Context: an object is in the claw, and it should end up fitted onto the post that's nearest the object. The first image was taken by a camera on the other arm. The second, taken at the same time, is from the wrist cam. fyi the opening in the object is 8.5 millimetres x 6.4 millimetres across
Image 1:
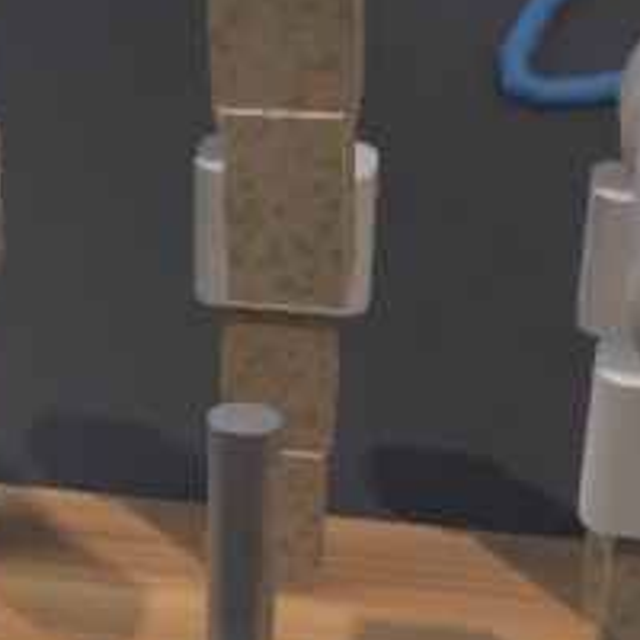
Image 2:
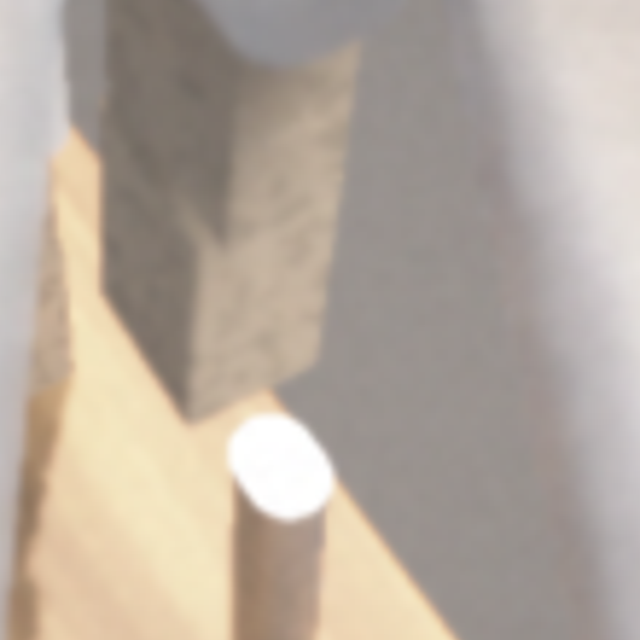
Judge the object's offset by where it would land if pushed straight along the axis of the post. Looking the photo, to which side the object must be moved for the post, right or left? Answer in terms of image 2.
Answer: Right
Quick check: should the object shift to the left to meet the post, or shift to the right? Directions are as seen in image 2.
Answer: It should shift to the right.
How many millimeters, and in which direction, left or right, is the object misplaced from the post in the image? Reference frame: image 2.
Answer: 5.4 mm, left
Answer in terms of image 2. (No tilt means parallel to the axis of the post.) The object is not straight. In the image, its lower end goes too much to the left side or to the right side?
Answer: left
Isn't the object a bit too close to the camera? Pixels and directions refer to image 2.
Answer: No
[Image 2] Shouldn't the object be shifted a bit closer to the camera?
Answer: Yes
